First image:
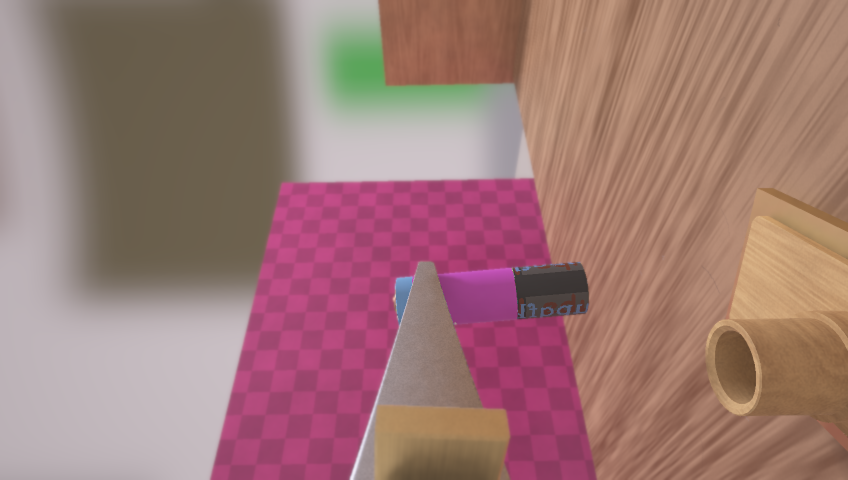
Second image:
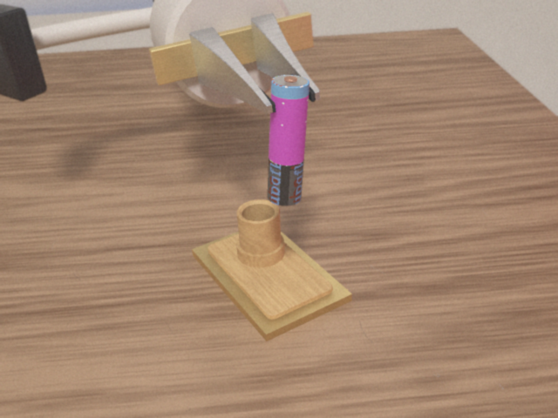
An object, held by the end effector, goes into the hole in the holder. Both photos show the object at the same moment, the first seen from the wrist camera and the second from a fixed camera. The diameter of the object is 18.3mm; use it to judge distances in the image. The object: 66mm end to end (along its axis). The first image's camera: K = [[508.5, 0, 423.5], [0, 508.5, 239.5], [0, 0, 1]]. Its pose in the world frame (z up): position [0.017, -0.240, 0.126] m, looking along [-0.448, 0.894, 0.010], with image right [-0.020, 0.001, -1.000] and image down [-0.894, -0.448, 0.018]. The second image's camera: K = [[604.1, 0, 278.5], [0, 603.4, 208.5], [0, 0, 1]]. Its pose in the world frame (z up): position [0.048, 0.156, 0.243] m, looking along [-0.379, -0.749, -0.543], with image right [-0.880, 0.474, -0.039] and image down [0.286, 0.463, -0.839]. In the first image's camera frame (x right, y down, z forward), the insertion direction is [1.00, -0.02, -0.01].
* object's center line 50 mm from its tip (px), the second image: [289, 109]
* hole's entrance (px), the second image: [258, 210]
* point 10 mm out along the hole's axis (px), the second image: [257, 196]
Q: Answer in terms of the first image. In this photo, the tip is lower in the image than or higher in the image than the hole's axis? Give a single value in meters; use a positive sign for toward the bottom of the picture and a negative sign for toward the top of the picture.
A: -0.025
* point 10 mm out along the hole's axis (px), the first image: [694, 367]
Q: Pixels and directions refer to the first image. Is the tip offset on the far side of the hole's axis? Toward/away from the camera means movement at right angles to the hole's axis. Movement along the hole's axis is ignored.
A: yes
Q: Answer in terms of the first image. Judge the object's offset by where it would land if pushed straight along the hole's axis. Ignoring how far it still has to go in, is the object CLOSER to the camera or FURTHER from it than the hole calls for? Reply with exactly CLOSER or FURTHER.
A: FURTHER
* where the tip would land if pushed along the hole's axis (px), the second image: [286, 244]
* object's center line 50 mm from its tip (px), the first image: [440, 299]
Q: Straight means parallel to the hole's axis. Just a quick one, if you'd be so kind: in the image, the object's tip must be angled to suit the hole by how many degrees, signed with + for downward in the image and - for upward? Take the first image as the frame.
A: +4°
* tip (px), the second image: [284, 197]
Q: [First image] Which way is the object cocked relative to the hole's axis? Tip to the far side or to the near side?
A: near side
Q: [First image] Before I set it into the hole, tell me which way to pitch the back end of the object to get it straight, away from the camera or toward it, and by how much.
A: Toward the camera by 3°
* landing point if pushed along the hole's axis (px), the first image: [670, 286]
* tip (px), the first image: [582, 287]
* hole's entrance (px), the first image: [730, 366]
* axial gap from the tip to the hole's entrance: 0.031 m
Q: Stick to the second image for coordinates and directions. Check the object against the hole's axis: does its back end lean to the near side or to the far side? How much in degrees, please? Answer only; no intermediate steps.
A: far side, 2°
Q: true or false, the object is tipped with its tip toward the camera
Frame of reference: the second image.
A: true
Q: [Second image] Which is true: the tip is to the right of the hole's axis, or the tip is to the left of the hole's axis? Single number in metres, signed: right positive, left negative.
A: 0.015
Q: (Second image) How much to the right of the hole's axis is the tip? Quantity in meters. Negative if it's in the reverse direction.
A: 0.015
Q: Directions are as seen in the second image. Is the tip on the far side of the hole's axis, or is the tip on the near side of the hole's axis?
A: near side
